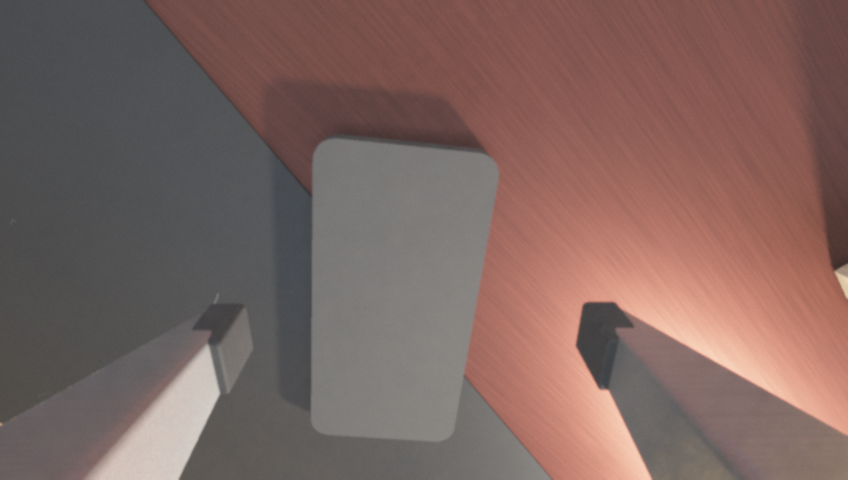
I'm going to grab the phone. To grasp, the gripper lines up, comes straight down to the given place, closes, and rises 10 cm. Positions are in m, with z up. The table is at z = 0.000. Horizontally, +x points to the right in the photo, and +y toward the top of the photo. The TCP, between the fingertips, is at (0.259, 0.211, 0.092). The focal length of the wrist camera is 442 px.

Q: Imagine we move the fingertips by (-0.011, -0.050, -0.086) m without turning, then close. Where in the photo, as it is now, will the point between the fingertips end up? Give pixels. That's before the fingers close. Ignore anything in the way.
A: (393, 310)

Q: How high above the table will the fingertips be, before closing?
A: 0.006 m

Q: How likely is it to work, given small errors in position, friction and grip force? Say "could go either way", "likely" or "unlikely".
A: likely

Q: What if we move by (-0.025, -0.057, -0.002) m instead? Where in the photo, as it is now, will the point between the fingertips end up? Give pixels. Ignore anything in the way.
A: (337, 475)

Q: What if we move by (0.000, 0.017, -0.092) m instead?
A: (414, 169)

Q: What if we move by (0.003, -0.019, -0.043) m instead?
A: (423, 302)
